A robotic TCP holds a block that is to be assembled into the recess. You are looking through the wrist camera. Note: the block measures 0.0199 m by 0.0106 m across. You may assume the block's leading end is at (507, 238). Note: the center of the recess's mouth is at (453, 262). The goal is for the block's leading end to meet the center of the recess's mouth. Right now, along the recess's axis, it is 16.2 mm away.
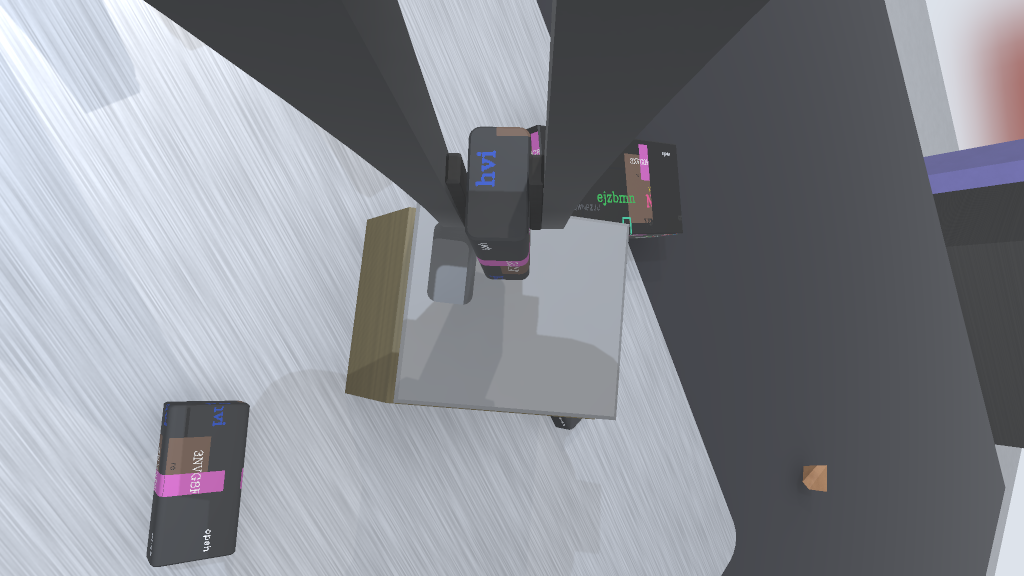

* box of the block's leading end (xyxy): [485, 198, 529, 278]
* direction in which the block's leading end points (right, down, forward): [0.03, 0.15, 0.99]
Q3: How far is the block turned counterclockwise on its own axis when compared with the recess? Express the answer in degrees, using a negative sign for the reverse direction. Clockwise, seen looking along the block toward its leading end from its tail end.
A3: 4
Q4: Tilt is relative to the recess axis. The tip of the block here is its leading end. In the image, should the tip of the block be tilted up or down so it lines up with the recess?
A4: up
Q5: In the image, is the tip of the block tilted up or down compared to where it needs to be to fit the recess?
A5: down
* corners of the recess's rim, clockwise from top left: (435, 220), (479, 226), (471, 305), (426, 300)
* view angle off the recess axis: 10 deg
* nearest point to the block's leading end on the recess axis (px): (459, 252)
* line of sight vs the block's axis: 14 deg
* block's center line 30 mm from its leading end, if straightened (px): (537, 206)
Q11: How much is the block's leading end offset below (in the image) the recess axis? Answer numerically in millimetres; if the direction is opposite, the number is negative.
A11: -3.7
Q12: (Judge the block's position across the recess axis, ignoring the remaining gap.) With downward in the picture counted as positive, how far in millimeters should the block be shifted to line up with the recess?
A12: +3.7 mm
